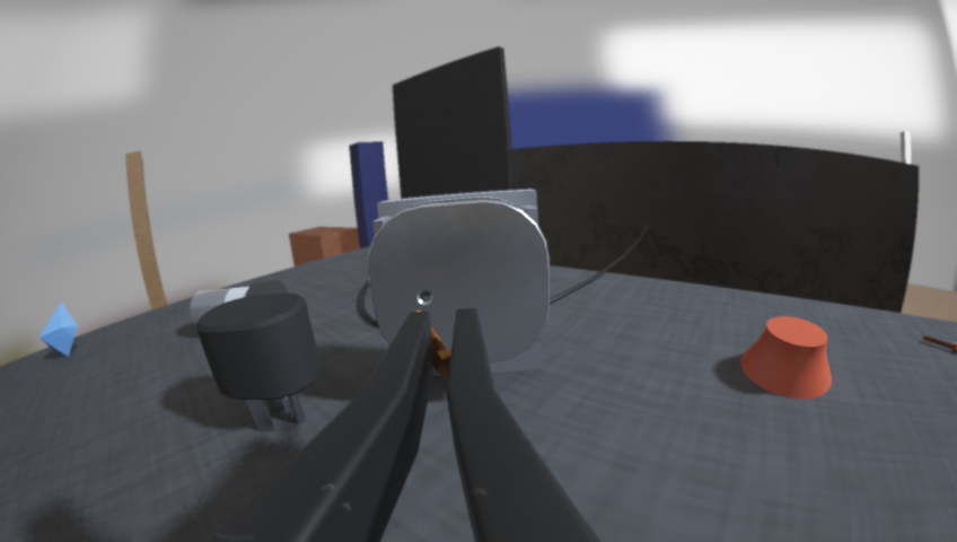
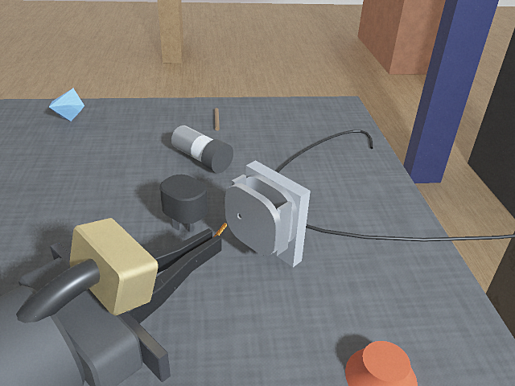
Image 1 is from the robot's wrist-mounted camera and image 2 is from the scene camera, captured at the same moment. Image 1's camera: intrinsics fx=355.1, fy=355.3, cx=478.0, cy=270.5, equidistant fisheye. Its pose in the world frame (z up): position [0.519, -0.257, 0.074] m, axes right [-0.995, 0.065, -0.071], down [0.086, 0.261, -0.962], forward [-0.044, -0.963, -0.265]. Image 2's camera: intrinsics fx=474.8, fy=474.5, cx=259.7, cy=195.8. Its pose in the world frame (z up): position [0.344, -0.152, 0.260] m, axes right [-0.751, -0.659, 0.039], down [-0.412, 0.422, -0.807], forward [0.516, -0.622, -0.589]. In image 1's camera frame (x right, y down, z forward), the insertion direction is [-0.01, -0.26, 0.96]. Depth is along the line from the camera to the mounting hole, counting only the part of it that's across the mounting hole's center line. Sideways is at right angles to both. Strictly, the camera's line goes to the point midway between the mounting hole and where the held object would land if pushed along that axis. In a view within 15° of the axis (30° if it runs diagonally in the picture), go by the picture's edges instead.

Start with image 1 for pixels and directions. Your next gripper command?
Swing the grasped screw's back end 18.8° left and 9.0° farther from the camera, pivoting on its tip. Then slide it straight in.
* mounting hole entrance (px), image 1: (424, 297)
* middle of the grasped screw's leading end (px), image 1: (417, 315)
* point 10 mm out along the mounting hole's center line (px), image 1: (420, 309)
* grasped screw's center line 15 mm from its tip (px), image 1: (432, 339)
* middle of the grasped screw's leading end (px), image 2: (225, 224)
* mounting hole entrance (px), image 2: (239, 216)
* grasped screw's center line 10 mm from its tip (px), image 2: (218, 232)
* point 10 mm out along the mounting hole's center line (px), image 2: (229, 222)
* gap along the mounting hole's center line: 1.4 cm
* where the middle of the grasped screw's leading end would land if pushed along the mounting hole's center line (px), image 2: (239, 216)
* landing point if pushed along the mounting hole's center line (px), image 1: (424, 297)
